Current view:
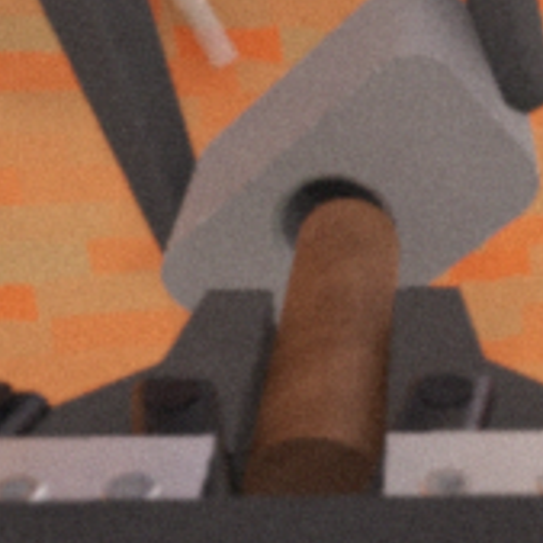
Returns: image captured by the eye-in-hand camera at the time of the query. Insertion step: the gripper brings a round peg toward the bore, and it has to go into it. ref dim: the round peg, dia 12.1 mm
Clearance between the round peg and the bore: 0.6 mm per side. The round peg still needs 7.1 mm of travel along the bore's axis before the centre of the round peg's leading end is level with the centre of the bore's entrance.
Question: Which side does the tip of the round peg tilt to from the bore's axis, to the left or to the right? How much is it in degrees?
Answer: Right, 1°

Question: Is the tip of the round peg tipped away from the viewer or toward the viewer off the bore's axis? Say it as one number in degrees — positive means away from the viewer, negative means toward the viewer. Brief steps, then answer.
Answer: Tip at (348, 246)
30 mm back along its center line: (330, 379)
If it were straight, that would be at (331, 402)
The difference has a component of 22.3 px toward the viewer
At about 8.16 px/mm, that's 22.3 / 8.16 = 2.7 mm
Its tail end leans asin(2.7 / 30) = 5° that way, so its tip points away from the viewer
Final answer: 5

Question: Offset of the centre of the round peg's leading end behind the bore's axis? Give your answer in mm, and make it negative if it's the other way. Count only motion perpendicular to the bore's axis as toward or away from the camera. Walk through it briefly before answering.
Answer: Tip at (348, 246), bore at (334, 230)
Gap along the axis ≈ 7.1 mm
Pushed straight in, it lands at (351, 217)
Its miss has a component of 15.7 px toward the viewer
Scale that way ≈ 7.08 px/mm
Offset = 15.7 / 7.08 = 2.2 mm
Final answer: -2.2
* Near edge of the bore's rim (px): (339, 182)
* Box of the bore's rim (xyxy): [280, 182, 387, 276]
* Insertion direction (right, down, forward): [0.00, -0.60, 0.80]
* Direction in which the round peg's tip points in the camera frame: [0.00, -0.52, 0.85]
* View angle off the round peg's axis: 25°
